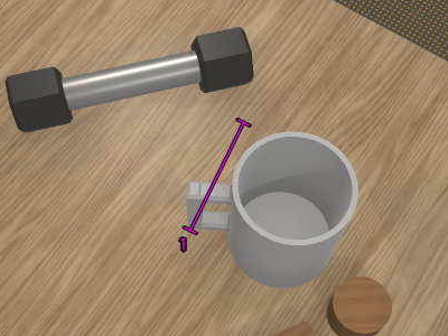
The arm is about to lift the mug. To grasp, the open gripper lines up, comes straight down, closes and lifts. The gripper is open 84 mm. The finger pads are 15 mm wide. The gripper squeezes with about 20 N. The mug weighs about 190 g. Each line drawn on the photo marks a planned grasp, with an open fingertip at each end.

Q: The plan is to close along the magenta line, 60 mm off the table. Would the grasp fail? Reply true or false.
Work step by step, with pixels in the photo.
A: Open fingertips: (190, 230) and (243, 122)
Way in: clear.
The fingers overlap it by 10 mm from their tips.
Width at the pads: 13 mm
Once gripped, the pads press on it head-on.
Weight: about 190 g
Center of mass: (277, 217), 48 mm horizontally from the middle of where it's gripped
The pads can hold that.
Answer: false
